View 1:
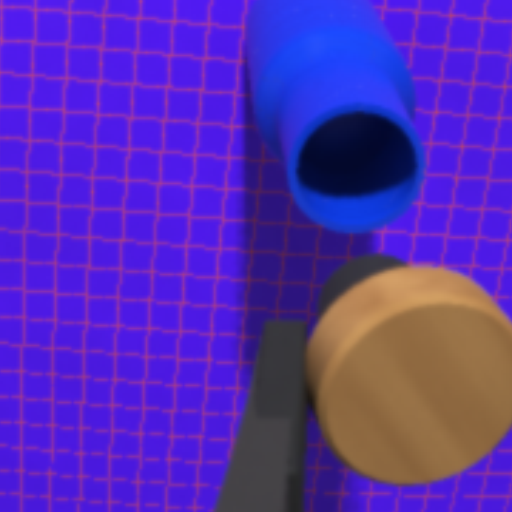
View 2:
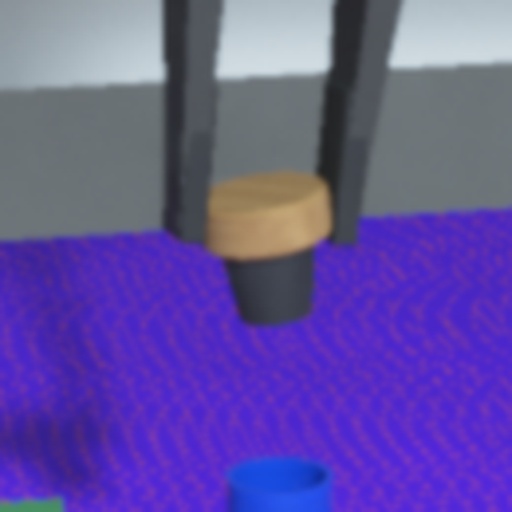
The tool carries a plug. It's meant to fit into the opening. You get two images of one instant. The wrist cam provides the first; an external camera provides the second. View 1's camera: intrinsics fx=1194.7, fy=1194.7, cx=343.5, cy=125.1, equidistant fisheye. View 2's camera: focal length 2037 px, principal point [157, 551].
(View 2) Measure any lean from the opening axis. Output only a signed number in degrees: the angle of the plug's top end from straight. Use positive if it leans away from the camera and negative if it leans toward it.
-4
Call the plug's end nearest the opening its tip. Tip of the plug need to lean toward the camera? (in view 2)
Yes
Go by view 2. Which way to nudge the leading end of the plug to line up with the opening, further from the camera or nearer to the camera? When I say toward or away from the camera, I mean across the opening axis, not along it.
Nearer
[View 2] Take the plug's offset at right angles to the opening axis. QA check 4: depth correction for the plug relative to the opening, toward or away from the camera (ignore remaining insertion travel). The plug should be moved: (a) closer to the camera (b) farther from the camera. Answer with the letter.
a
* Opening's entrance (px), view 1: [357, 169]
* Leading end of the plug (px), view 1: [371, 305]
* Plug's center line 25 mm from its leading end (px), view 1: [419, 382]
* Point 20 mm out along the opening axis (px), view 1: [372, 213]
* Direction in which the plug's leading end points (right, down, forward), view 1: [-0.24, -0.29, 0.92]
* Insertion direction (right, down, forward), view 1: [-0.11, -0.33, 0.94]
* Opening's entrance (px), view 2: [279, 475]
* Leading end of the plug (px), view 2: [276, 313]
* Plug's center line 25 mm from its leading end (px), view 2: [262, 209]
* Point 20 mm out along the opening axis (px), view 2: [278, 393]
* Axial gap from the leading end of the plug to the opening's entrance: 36.7 mm
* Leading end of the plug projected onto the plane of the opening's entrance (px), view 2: [277, 462]
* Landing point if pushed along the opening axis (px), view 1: [344, 211]
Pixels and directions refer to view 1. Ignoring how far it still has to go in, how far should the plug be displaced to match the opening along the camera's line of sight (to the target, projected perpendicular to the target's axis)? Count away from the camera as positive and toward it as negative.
-7.3 mm
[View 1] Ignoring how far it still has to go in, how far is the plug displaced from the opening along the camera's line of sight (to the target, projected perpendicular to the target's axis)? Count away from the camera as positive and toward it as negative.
+7.3 mm
